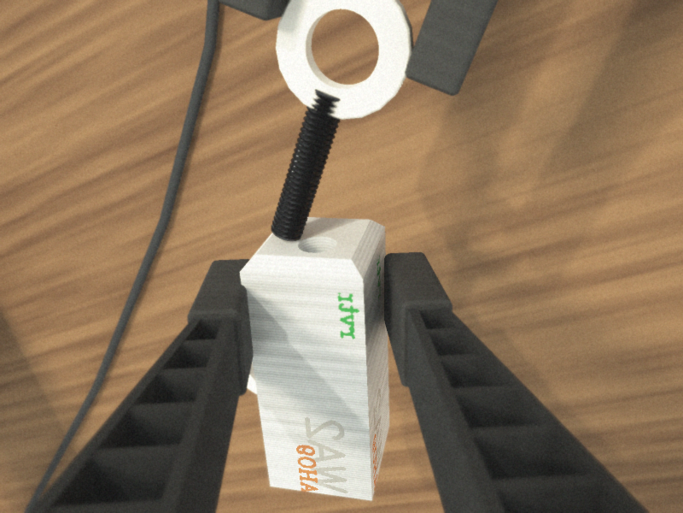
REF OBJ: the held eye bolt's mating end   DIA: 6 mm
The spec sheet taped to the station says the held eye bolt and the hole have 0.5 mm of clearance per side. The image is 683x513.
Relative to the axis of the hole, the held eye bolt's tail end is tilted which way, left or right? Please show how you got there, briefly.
Tip at (285, 233)
30 mm back along its center line: (336, 74)
If it were straight, that would be at (268, 61)
The difference has a component of 65.8 px right
At about 6.29 px/mm, that's 65.8 / 6.29 = 10.5 mm
Its tail end leans asin(10.5 / 30) = 20° that way, so its tip points left
Answer: right
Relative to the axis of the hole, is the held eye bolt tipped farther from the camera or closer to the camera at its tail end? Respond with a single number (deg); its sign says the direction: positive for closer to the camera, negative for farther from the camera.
8
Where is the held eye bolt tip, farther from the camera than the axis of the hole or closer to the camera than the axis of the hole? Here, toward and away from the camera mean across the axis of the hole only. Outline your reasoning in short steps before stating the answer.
Tip at (285, 233), hole at (317, 244)
Gap along the axis ≈ 1.2 mm
Pushed straight in, it lands at (286, 238)
Its miss has a component of 8.2 px farther from the camera
Scale that way ≈ 2.24 px/mm
Offset = 8.2 / 2.24 = 3.7 mm
Answer: farther
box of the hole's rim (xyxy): [297, 236, 336, 252]
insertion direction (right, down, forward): [0.05, 0.90, 0.44]
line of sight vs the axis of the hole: 66 degrees
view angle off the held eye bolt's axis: 61 degrees
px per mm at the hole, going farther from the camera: 2.3
